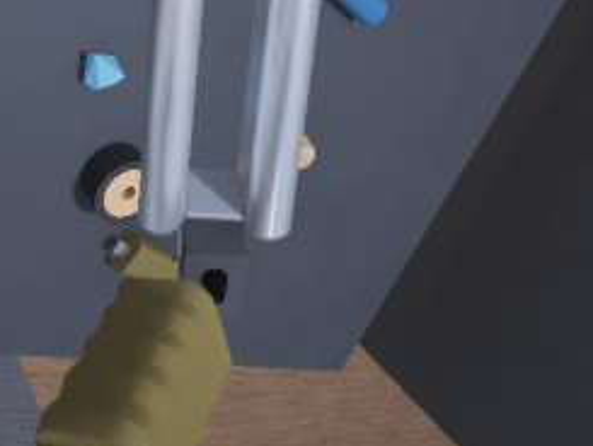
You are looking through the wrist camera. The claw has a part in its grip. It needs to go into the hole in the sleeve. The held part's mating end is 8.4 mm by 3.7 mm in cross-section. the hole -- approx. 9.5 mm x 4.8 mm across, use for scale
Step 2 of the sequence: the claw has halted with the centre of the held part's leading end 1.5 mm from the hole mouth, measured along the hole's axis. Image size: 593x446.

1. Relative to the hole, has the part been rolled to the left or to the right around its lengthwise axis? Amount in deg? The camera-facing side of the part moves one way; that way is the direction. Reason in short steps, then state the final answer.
Across its tip, its midline runs from [180, 293] to [198, 294]
Matched to the hole, that would run from [180, 290] to [199, 297]
So it's rolled about 21° to the left
Answer: 21° left
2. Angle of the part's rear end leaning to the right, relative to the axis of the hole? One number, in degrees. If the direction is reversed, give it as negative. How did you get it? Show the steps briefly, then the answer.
Tip at [189, 293]
20 mm back along its center line: [143, 390]
If it were straight, that would be at [192, 403]
The difference has a component of 48.1 px to the left
At about 6.69 px/mm, that's 48.1 / 6.69 = 7.2 mm
Its rear end leans asin(7.2 / 20) = 21° that way, so its tip points to the right
Answer: -21
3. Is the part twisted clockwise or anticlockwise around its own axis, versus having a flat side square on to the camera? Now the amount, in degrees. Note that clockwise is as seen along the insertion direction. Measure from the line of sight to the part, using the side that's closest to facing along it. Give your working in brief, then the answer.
Across its tip, its midline runs from [180, 293] to [198, 294]
Square to the camera, that would run from [180, 288] to [198, 298]
So it's rolled about 33° anticlockwise
Answer: 33° anticlockwise
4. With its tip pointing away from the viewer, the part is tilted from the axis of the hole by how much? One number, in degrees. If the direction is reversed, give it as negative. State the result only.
+4
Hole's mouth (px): [213, 287]
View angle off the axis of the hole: 49°
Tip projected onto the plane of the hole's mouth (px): [189, 286]
